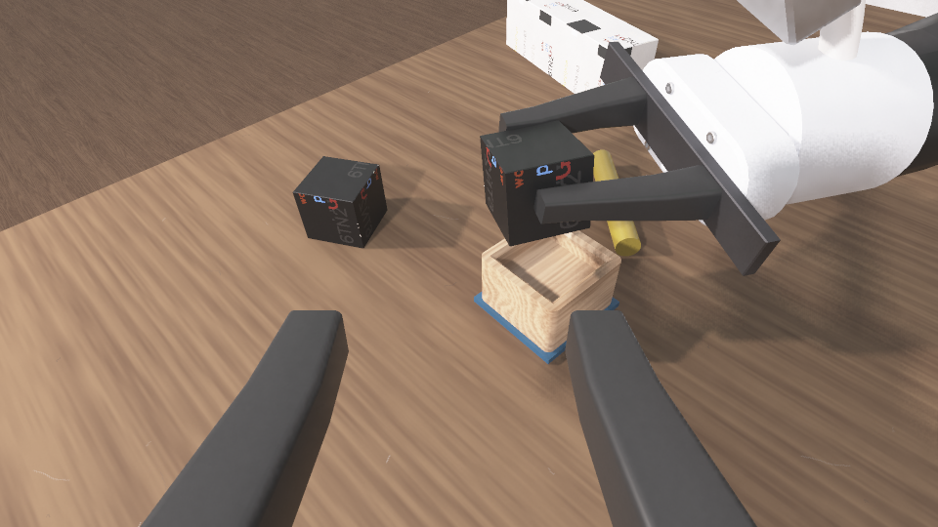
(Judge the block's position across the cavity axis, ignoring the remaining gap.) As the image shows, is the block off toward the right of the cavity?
No
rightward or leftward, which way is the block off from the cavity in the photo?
leftward
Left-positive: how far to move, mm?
-8.7 mm
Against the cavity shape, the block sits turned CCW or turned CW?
CW
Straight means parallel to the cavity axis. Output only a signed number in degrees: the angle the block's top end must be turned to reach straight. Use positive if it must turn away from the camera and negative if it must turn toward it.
-6
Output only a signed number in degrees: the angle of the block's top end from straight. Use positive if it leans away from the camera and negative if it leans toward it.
6
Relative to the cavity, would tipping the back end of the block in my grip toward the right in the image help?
Yes
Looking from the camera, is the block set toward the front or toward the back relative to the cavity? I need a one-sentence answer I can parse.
It is set toward the back.
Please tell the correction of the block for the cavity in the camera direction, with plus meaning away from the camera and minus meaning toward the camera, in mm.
-2.0 mm
